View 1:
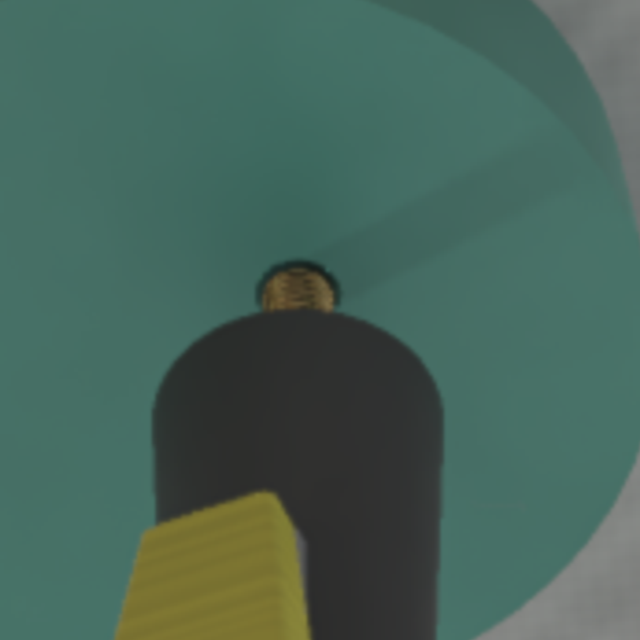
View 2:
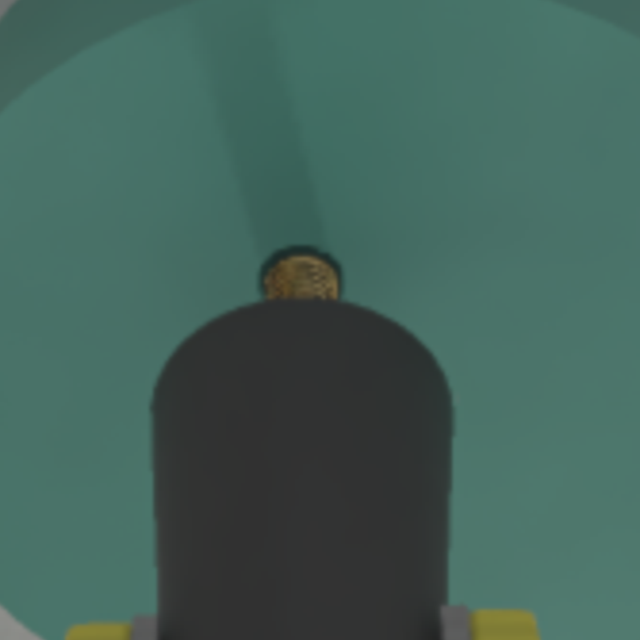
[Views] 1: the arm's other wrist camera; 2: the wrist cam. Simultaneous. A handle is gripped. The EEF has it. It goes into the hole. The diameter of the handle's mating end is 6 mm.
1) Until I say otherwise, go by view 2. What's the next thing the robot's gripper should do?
It's lined up and straight, so slide it straight in.
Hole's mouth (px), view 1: (298, 294)
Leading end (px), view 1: (297, 295)
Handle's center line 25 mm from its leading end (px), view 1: (298, 494)
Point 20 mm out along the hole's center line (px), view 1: (298, 448)
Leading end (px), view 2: (301, 283)
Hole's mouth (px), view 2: (301, 281)
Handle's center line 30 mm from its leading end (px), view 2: (302, 538)
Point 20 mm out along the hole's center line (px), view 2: (301, 442)
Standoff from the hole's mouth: 0.2 mm
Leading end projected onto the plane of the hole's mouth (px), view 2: (301, 282)
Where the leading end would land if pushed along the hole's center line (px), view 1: (297, 294)
